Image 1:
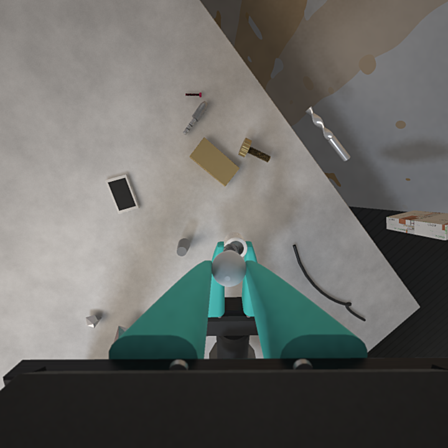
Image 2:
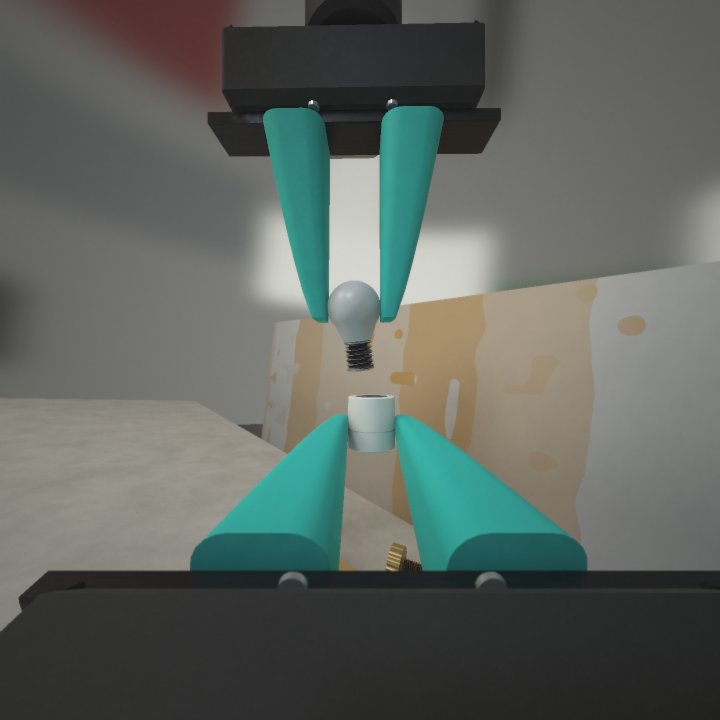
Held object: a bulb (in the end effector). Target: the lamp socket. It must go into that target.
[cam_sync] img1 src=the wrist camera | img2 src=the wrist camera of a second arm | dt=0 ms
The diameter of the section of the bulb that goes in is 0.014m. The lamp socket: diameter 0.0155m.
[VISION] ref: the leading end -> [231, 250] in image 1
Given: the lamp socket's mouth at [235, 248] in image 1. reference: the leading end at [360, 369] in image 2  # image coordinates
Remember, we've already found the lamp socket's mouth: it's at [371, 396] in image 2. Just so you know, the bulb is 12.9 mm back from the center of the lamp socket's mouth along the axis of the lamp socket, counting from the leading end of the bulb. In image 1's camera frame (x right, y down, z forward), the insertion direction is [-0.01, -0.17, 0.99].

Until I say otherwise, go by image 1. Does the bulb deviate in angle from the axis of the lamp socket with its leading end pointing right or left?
right

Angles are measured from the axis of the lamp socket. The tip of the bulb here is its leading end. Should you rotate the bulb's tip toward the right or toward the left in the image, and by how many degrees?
Toward the left, 8°

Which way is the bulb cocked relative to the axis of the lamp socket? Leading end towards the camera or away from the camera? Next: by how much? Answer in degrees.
towards, 7°

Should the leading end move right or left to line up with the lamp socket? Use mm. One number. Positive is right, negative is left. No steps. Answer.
4

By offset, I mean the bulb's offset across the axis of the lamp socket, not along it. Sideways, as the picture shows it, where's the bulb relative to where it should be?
Too far left

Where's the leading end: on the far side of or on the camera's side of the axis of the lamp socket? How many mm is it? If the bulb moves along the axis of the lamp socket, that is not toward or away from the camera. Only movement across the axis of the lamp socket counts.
camera's side, 4 mm

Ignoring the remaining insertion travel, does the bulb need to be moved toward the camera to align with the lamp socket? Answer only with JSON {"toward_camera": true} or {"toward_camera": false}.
{"toward_camera": false}
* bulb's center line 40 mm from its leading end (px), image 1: [227, 276]
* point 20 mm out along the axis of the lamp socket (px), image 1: [237, 255]
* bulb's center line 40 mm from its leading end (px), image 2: [351, 286]
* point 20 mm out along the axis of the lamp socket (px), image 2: [371, 354]
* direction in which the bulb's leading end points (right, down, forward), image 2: [0.11, 0.99, 0.10]
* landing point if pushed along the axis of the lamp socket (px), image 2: [360, 395]
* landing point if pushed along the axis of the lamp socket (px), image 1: [230, 246]

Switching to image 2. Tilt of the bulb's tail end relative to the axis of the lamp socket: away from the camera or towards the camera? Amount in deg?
towards, 9°

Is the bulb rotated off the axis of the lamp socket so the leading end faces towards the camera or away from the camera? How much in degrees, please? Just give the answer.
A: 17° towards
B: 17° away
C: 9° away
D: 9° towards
C
